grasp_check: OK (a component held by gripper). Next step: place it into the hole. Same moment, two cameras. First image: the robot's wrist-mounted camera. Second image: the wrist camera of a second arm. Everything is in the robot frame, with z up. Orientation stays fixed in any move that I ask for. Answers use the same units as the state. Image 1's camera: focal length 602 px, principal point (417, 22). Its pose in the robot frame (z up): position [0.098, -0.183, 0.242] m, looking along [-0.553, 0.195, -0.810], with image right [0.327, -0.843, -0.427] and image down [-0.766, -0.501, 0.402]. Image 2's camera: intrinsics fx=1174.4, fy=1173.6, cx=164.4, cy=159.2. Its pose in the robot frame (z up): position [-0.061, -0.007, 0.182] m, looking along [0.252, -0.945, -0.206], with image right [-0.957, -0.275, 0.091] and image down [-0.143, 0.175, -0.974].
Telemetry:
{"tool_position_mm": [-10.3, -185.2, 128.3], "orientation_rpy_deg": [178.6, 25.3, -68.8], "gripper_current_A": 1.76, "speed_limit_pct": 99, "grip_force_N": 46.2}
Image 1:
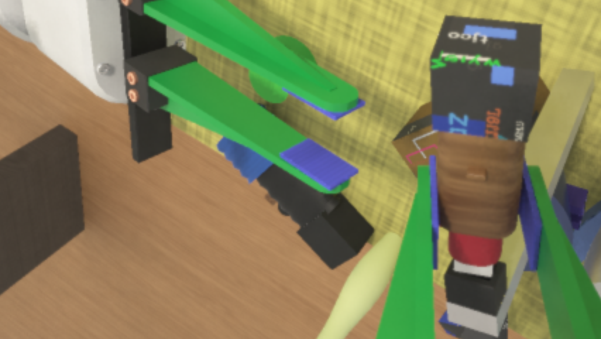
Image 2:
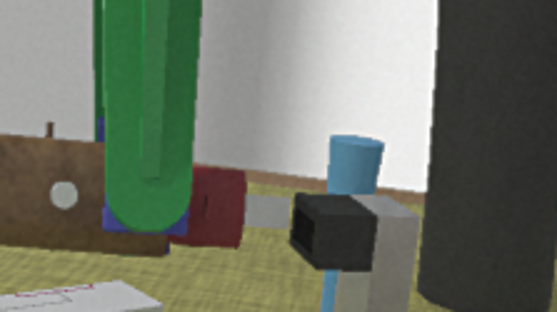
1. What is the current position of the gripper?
[-10.3, -185.2, 128.3]
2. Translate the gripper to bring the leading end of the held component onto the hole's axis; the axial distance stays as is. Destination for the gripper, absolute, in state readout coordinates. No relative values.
[-10.7, -184.4, 125.7]
